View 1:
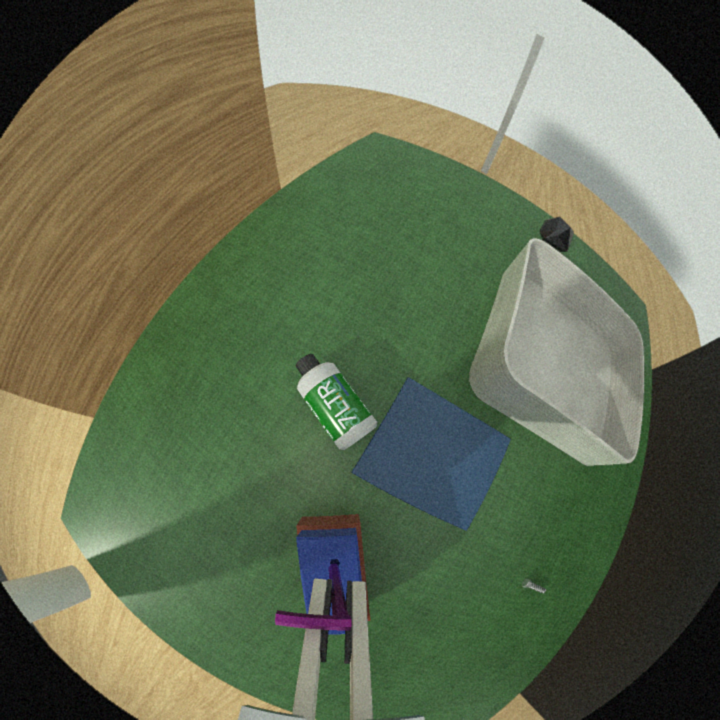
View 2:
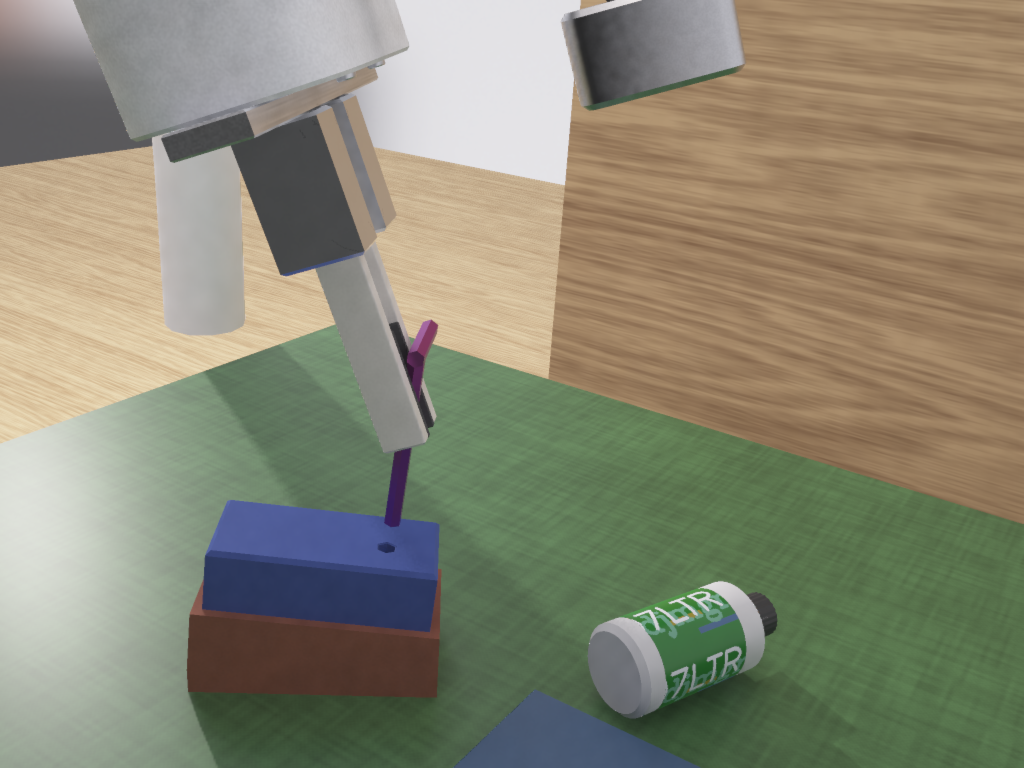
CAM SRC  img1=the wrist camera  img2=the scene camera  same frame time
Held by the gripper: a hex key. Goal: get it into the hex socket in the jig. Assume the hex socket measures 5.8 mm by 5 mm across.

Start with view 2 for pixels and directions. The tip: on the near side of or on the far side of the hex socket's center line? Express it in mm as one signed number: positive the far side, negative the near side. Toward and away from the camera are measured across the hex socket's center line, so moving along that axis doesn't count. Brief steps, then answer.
View 2: tip at (392, 523), hex socket at (386, 547)
View 1: tip at (333, 567), hex socket at (335, 563)
Let g be the gap along the axis, d the offset away from view 2's camera, and s the offset to the right in view 2
s ≈ 0.7 mm
In view 2 it looks 7.4 mm out along the axis: 0.85 g + 0.52 d = 7.4
In view 1 it looks -0.5 mm across the axis (right is positive): -0.98 d - 0.19 s = -0.5
Solving: g = 8.5 mm, d = 0.4 mm
Answer: 0.4
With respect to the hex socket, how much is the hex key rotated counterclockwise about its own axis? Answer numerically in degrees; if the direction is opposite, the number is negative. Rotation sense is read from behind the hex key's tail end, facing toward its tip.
-8
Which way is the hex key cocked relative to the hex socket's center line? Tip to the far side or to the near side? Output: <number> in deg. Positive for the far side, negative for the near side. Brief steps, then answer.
If it were straight, the hex key would be seen about 60° from end-on
It's seen about 55° from end-on
Its tail end leans 60 - 55 = 5° to the near side, so its tip points to the far side
Answer: 5
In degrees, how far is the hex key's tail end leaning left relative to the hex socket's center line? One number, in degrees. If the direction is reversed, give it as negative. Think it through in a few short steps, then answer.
Tip at (392, 523)
50 mm back along its center line: (413, 378)
If it were straight, that would be at (411, 371)
The difference has a component of 3.0 px right
At about 3.53 px/mm, that's 3.0 / 3.53 = 0.8 mm
Its tail end leans asin(0.8 / 50) = 1° that way, so its tip points left
Answer: -1
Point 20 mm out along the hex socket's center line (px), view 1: (333, 577)
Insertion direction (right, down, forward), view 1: [-0.05, 0.40, 0.92]
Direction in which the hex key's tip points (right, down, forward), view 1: [-0.13, 0.42, 0.90]
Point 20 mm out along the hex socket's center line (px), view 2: (394, 490)
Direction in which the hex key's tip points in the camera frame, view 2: [-0.17, 0.88, 0.45]
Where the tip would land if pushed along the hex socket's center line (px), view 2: (389, 547)
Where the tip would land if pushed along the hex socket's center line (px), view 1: (334, 562)
